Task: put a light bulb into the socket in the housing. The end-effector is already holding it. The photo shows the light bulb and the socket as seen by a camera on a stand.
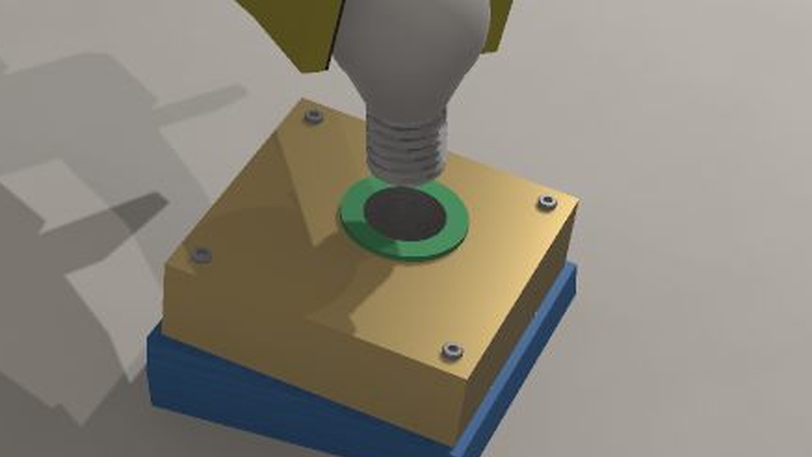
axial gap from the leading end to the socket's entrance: 12.0 mm
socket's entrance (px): (405, 213)
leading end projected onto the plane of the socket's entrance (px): (400, 207)
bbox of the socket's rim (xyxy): [363, 186, 447, 241]

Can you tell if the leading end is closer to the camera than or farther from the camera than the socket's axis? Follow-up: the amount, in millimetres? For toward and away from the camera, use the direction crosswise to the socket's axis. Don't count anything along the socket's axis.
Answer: farther, 1.7 mm

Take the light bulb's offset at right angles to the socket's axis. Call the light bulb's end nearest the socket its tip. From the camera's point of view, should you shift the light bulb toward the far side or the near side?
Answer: The near side
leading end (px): (406, 163)

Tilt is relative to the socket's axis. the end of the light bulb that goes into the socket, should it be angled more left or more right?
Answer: left
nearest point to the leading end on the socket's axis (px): (411, 169)
